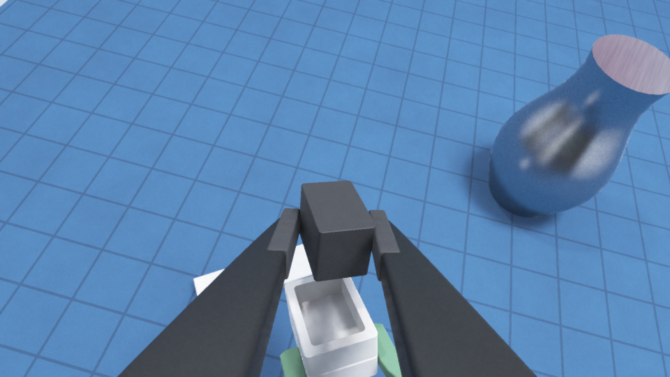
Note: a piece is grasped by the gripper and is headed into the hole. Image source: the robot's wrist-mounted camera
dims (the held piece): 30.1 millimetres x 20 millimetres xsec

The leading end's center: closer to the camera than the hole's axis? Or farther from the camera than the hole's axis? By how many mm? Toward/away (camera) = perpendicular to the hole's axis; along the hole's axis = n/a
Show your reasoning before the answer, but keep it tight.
Leading end at [331, 250], hole at [327, 307]
Gap along the axis ≈ 19.3 mm
Pushed straight in, it lands at [334, 286]
Its miss has a component of 19.6 px farther from the camera
Scale that way ≈ 1.89 px/mm
Offset = 19.6 / 1.89 = 10.4 mm
Answer: Farther, 10.4 mm
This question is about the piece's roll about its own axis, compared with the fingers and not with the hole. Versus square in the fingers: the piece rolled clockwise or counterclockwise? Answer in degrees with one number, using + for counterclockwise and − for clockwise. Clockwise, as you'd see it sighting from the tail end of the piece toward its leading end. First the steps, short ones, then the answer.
Across its leading end, its midline runs from [305, 253] to [355, 248]
Square in the fingers, that would run from [305, 248] to [356, 252]
So it's rolled about 16° counterclockwise
Answer: 16
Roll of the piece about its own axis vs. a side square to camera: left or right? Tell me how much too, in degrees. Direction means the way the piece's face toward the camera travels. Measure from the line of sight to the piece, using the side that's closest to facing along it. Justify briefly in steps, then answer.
Across its leading end, its midline runs from [305, 253] to [355, 248]
Square to the camera, that would run from [305, 247] to [356, 253]
So it's rolled about 19° right
Answer: Right, 19°
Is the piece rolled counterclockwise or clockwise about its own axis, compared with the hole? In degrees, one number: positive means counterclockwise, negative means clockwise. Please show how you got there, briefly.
Across its leading end, its midline runs from [305, 253] to [355, 248]
Matched to the hole, that would run from [305, 254] to [355, 247]
So it's rolled about 2° clockwise
Answer: -2
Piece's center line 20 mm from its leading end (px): [336, 208]
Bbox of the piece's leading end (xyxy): [298, 224, 368, 282]
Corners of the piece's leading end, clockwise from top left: [298, 229], [344, 224], [368, 275], [314, 282]
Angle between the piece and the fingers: 72°
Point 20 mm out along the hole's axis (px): [323, 269]
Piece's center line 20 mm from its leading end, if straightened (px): [327, 208]
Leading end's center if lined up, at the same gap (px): [323, 270]
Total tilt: 9°
